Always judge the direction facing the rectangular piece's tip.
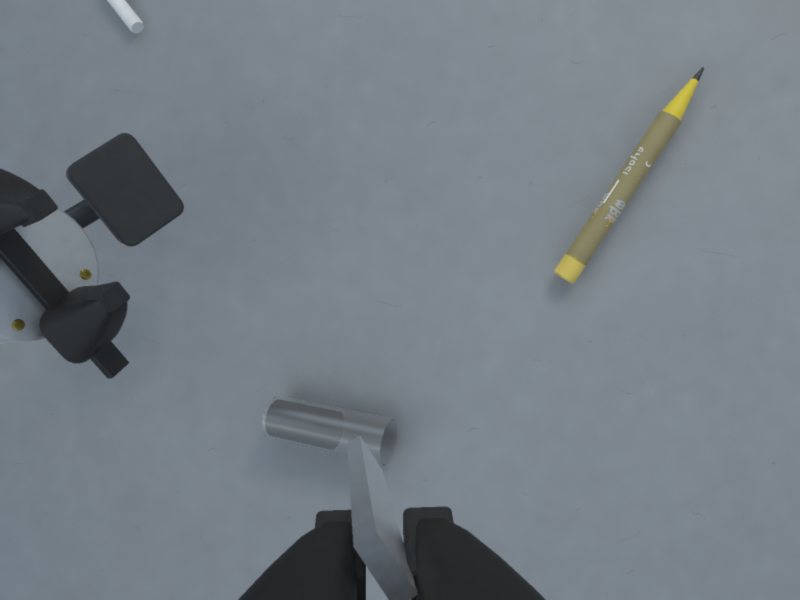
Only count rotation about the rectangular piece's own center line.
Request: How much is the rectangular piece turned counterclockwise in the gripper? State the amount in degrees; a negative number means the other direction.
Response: -32
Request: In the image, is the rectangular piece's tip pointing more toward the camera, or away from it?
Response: Away
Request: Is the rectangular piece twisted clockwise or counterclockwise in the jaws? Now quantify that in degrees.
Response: Clockwise, 32°
